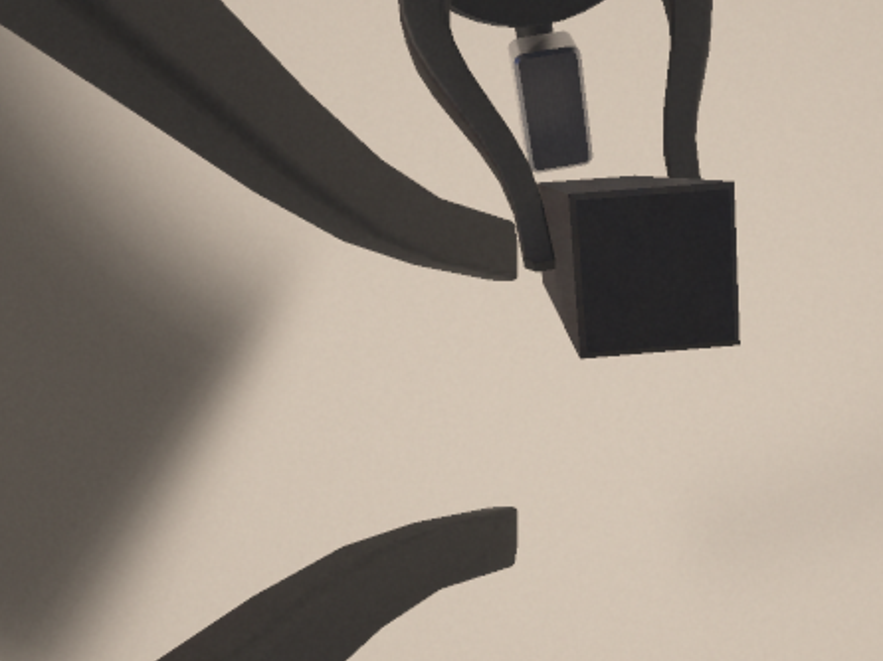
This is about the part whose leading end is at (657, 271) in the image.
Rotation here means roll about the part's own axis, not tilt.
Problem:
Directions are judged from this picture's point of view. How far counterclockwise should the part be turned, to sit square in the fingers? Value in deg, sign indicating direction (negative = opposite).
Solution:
+5
